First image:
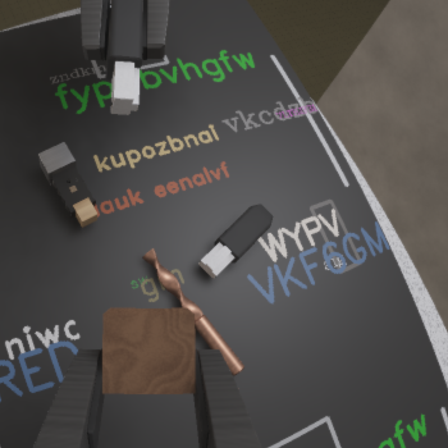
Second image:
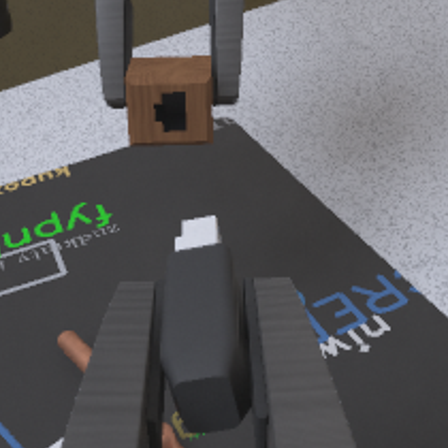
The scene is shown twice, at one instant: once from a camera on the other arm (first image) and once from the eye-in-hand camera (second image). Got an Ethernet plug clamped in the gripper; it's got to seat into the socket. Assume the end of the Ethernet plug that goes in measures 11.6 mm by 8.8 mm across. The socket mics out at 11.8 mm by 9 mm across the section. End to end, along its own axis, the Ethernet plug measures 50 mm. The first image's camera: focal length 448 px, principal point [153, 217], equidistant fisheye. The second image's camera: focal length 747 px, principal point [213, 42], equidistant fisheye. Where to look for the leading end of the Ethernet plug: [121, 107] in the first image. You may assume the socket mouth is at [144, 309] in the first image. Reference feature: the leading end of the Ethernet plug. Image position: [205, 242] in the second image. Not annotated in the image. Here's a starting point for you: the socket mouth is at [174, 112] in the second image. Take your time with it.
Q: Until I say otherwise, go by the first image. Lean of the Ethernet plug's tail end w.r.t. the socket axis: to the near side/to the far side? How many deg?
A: 0°
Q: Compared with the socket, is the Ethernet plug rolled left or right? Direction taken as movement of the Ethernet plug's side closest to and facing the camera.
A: Right
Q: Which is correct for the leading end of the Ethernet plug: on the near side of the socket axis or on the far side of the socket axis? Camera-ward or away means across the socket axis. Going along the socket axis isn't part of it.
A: Far side
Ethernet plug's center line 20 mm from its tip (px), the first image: [123, 58]
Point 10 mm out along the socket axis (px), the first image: [144, 275]
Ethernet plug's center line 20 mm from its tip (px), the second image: [205, 296]
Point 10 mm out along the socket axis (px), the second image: [172, 124]
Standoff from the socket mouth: 67.3 mm
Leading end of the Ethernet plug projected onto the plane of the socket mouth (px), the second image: [203, 126]
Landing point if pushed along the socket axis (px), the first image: [117, 310]
